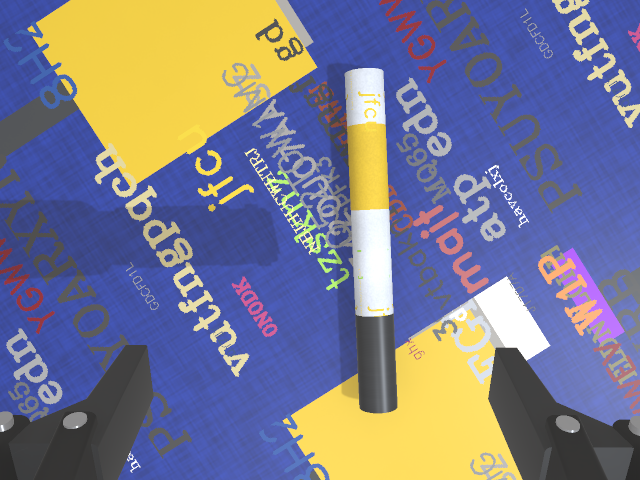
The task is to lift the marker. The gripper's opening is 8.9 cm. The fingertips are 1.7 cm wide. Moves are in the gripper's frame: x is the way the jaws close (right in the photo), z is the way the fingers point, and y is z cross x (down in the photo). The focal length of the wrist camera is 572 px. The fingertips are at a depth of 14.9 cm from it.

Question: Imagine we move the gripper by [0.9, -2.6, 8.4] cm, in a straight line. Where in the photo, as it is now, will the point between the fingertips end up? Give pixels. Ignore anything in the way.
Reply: [345, 183]

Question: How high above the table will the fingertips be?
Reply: 3.0 cm

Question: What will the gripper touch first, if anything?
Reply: Nothing

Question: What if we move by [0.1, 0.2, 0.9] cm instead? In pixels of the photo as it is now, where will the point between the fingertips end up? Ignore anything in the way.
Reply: [324, 361]

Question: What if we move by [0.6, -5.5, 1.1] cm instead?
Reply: [346, 155]
